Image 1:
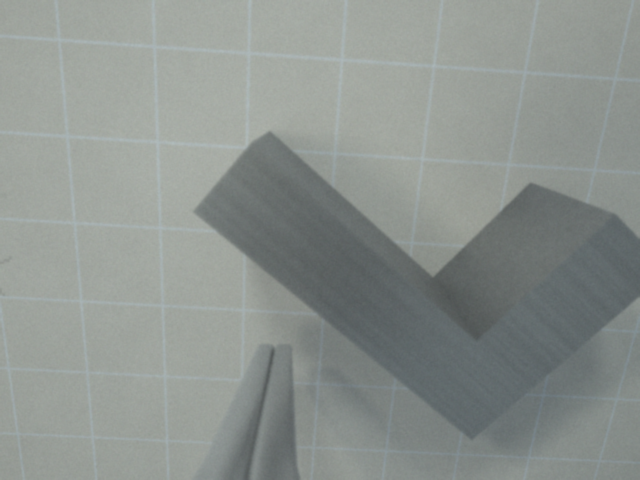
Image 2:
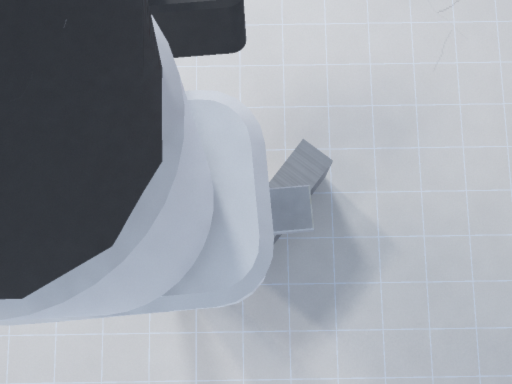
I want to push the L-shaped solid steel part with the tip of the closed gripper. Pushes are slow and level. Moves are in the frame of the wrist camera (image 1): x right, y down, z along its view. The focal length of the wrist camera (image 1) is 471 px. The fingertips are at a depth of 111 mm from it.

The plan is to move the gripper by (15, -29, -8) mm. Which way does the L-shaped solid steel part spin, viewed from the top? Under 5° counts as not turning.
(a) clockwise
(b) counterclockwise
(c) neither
a

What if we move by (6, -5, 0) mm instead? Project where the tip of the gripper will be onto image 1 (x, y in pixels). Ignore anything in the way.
(300, 336)

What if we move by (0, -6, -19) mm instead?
(266, 353)

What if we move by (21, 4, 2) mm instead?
(362, 369)
